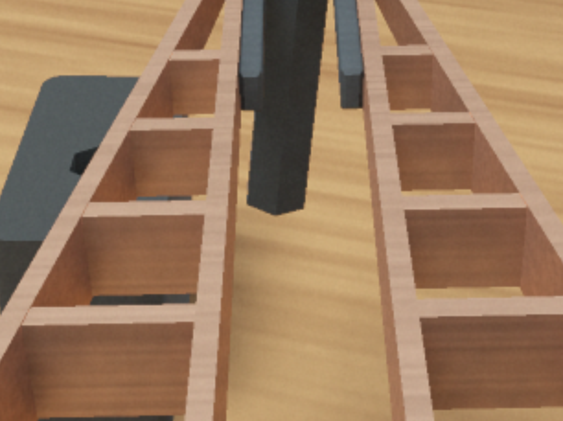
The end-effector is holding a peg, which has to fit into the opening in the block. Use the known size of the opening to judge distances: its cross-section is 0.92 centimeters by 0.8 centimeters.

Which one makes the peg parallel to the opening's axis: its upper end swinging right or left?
Left
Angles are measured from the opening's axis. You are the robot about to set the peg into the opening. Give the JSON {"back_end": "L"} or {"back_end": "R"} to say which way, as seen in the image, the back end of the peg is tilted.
{"back_end": "R"}
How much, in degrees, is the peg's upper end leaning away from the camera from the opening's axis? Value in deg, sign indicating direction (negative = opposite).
3.1
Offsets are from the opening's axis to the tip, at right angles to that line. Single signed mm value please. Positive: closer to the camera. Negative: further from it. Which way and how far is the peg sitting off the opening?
24.2
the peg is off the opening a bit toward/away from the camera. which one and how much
toward, 24.2 mm
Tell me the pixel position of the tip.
(275, 198)
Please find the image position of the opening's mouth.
(97, 162)
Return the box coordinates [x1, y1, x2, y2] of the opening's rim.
[69, 146, 125, 179]
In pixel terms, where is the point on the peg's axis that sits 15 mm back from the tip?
(285, 100)
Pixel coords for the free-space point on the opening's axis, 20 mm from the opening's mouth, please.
(88, 49)
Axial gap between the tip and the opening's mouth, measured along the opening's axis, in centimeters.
0.94 cm
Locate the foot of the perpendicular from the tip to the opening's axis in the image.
(93, 111)
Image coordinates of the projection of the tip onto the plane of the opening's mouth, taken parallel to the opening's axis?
(275, 253)
